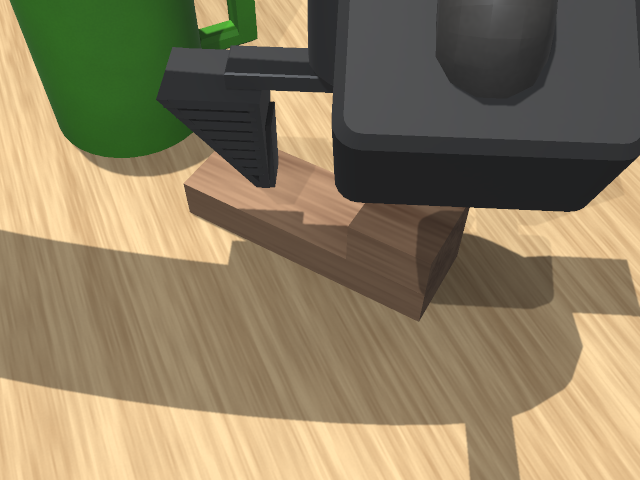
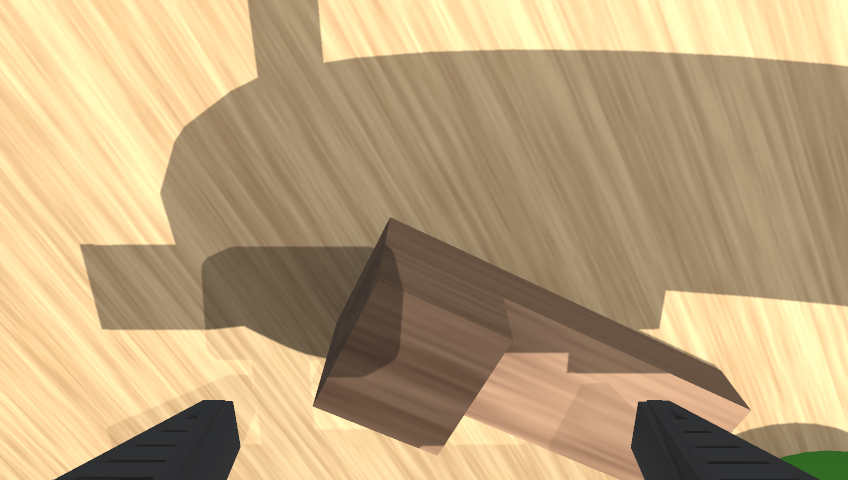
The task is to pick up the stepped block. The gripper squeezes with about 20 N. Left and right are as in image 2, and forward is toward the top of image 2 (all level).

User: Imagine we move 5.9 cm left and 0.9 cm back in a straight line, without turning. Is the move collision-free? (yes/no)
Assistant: yes
